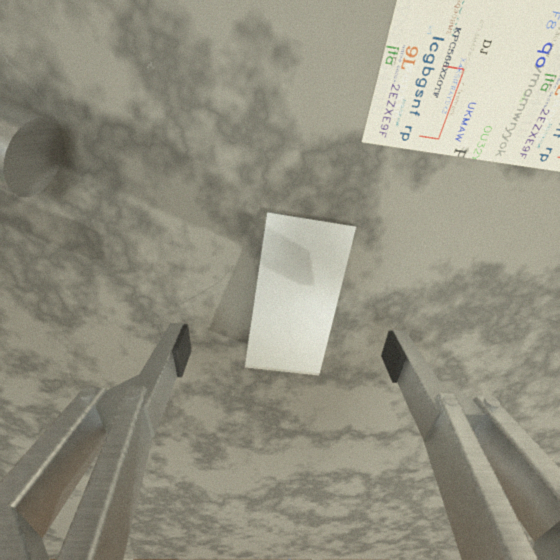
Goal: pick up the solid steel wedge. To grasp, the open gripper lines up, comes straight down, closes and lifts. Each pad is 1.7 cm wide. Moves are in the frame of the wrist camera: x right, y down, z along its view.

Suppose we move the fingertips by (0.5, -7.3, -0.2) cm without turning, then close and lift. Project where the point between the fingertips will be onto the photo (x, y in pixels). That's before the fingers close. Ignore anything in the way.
(299, 187)

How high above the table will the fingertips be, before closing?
0.7 cm

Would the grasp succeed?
No

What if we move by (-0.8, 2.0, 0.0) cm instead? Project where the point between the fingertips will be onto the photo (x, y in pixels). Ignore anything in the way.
(270, 381)
